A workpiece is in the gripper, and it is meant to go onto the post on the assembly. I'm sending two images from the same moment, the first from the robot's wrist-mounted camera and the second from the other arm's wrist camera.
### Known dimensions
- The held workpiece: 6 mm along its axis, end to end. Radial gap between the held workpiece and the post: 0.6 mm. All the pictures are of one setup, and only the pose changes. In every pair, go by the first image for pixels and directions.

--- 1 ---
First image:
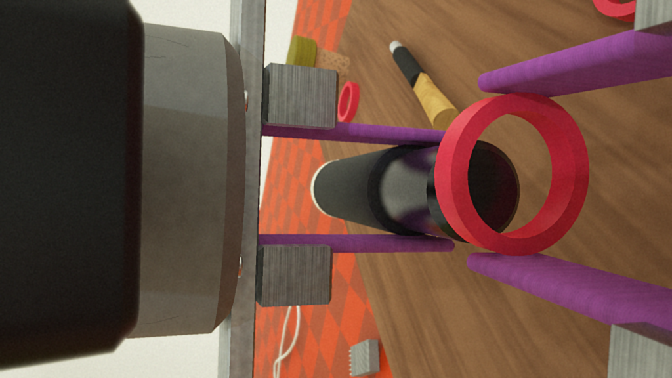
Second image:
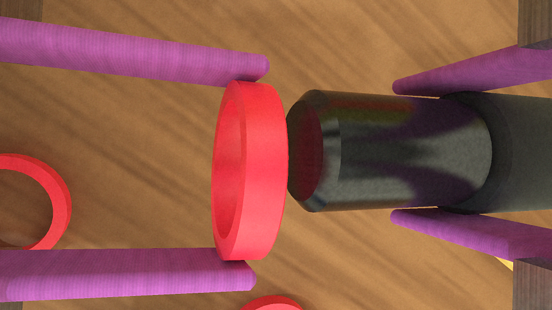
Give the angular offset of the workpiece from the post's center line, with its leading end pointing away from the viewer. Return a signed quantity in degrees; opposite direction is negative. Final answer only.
-3
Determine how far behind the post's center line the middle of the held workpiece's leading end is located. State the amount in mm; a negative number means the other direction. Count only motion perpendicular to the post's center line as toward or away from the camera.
0.9
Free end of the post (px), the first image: (479, 191)
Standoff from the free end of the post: 7.1 mm

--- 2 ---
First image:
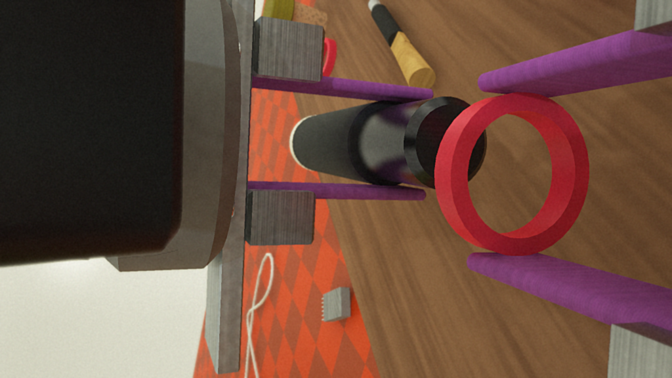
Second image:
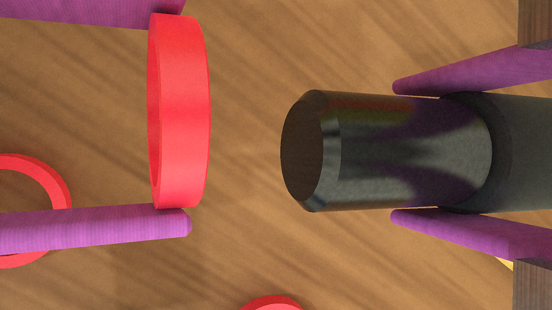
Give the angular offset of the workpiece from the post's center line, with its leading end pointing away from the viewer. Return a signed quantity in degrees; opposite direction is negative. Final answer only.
0
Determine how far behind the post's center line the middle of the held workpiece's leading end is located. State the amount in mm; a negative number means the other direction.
0.6
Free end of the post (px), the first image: (450, 143)
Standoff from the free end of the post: 18.9 mm

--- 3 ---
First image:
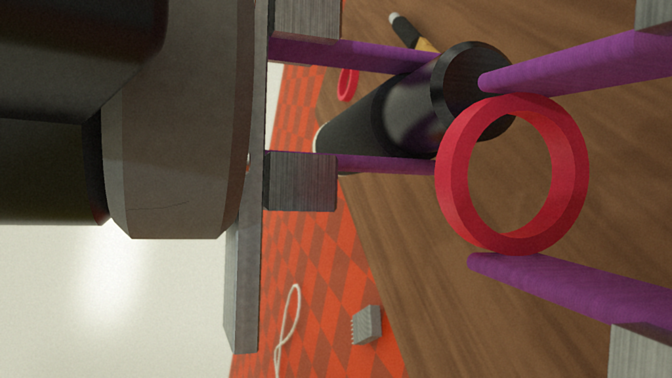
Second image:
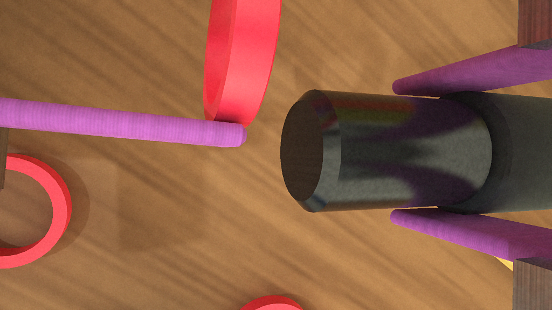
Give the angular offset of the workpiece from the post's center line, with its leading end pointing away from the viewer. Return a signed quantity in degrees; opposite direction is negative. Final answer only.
-2
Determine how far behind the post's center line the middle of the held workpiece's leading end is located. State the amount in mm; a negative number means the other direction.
-5.4
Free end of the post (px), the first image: (481, 89)
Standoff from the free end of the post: 8.9 mm
